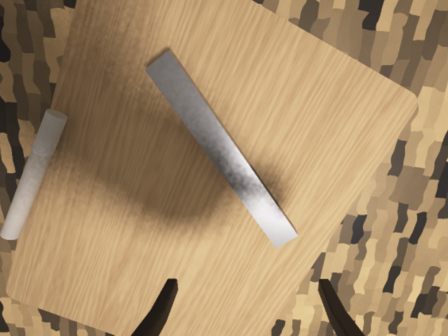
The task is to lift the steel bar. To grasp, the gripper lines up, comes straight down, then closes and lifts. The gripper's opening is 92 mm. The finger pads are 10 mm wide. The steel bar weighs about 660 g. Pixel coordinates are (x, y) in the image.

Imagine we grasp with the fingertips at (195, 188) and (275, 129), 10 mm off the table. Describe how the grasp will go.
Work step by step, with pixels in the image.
Way in: clear.
The fingers overlap it by 6 mm from their tips.
Width at the pads: 25 mm
Once gripped, the pads press on it head-on.
Weight: about 660 g
Center of mass: (229, 158), 3 mm horizontally from the middle of where it's gripped
The pads can hold that.
Answer: It's held firmly, and lifts cleanly.
